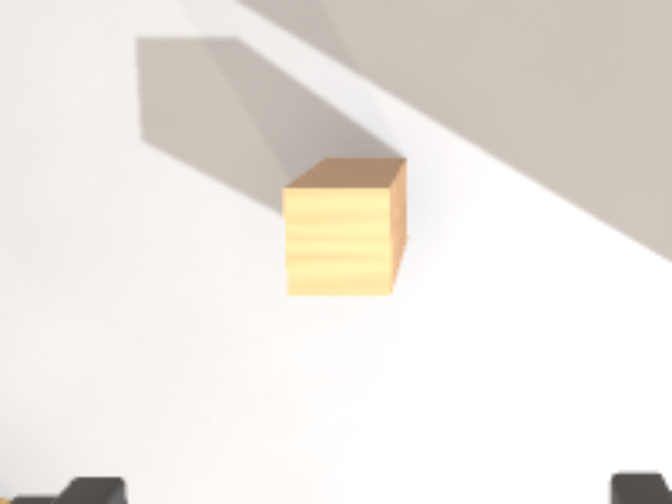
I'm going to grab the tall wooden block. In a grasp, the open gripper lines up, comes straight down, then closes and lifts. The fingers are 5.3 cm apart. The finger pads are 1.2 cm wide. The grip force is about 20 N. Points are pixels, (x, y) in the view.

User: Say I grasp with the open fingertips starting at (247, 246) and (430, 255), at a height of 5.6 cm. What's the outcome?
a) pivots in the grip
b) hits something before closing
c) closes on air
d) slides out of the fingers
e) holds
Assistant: e
